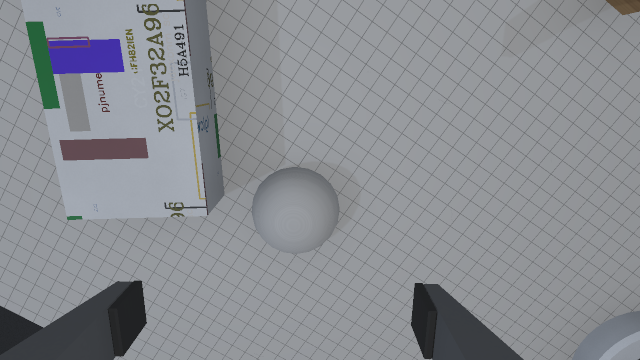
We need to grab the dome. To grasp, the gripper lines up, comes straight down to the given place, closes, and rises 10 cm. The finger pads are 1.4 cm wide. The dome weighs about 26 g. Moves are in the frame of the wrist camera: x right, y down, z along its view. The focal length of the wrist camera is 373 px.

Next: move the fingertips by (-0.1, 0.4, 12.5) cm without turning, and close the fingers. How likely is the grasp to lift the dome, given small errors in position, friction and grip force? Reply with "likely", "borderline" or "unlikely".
borderline
